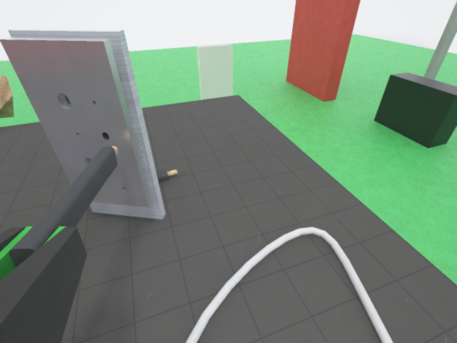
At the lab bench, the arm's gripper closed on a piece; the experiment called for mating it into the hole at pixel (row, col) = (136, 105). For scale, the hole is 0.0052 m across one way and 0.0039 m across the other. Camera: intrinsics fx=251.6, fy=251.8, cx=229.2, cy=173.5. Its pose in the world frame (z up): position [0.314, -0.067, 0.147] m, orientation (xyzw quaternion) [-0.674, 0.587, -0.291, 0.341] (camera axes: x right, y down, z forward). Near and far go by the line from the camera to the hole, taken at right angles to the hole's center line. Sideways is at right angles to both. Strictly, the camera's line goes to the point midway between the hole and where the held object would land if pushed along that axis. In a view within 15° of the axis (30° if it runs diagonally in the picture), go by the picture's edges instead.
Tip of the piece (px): [114, 150]
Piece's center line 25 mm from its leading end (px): [98, 170]
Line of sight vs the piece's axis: 30°
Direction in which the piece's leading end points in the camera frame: [-0.09, -0.49, 0.87]
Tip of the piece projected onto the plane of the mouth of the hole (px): [120, 144]
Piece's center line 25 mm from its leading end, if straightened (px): [88, 176]
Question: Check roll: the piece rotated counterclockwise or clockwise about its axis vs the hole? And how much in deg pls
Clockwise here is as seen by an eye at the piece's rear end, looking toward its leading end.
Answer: Can't tell exactly from this view: probably between 7° clockwise and 31° counterclockwise. I'd look again from closer, or from another side.
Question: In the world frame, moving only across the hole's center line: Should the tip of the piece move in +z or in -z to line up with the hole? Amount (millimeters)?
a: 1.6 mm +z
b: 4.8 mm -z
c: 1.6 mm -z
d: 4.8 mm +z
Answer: d
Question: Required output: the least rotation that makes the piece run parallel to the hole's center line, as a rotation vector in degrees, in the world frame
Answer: [0, -8, -14]
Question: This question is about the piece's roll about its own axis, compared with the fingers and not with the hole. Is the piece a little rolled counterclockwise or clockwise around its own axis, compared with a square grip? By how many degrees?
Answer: Unclear from this view: somewhere between 22° clockwise and 15° counterclockwise. I'd look again from closer, or from another side.
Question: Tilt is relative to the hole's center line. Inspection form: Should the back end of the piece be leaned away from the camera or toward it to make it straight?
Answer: The back end should be leaned 15° away from the camera.
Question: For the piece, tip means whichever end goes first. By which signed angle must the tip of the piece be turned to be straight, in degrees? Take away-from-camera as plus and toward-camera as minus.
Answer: -15°
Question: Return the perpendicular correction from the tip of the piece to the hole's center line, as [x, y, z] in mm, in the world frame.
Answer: [0.0, 7.6, 4.8]
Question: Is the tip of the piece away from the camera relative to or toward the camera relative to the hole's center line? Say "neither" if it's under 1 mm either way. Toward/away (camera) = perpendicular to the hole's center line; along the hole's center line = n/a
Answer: Toward
